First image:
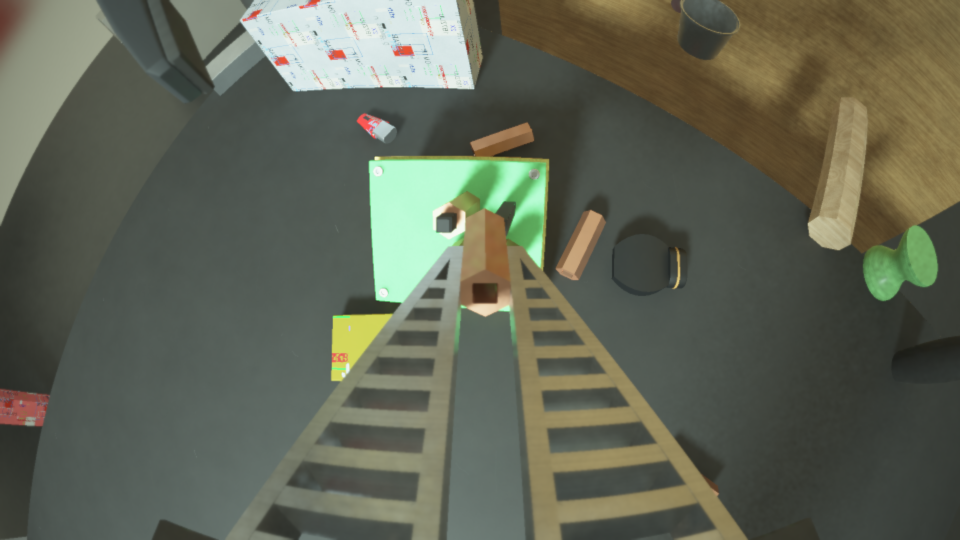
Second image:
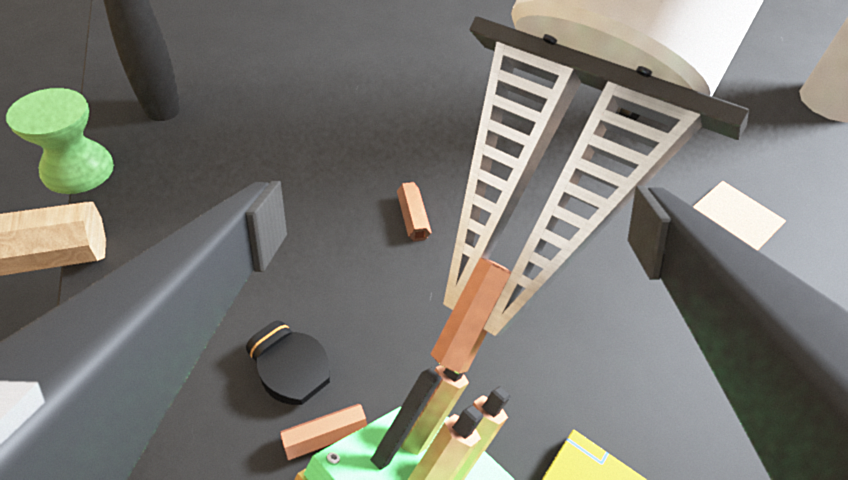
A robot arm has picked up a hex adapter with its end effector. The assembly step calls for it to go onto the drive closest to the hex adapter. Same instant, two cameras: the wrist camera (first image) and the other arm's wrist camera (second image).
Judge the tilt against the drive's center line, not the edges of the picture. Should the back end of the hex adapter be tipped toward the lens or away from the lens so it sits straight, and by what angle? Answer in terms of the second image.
Toward the lens, 15°

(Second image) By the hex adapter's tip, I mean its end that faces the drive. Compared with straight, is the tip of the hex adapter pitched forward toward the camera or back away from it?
The tip is pitched forward toward the camera.

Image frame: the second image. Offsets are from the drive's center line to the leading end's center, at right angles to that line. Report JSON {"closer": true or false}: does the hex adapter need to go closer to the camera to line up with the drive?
{"closer": false}

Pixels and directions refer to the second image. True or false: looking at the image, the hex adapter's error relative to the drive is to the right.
True
